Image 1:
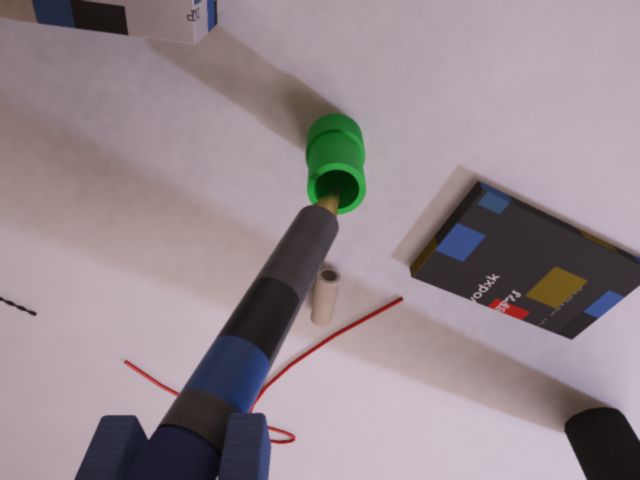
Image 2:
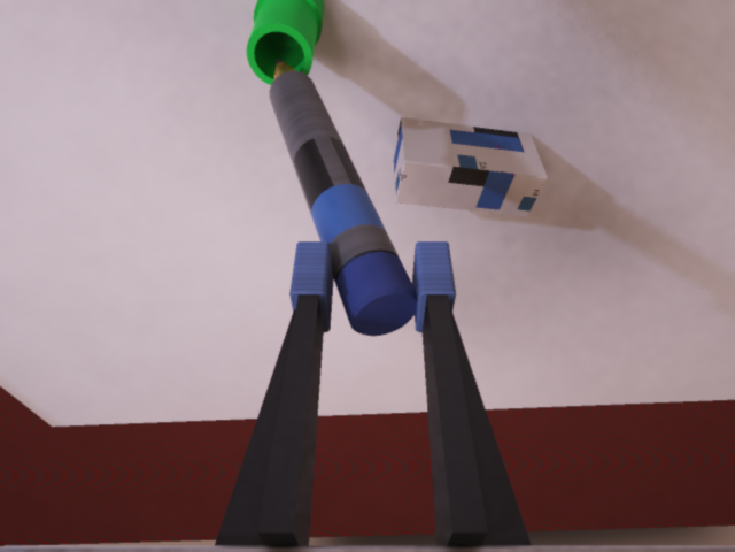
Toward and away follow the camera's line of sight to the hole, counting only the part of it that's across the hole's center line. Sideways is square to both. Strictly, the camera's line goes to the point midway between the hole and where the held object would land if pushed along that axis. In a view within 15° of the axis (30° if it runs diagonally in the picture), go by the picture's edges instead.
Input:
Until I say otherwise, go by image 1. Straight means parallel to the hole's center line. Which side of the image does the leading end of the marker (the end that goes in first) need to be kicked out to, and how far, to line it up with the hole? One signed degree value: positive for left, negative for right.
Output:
17°
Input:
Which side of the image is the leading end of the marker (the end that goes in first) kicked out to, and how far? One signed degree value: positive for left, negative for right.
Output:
-17°
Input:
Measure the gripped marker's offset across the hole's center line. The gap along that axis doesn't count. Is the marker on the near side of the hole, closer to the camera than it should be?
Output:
Yes
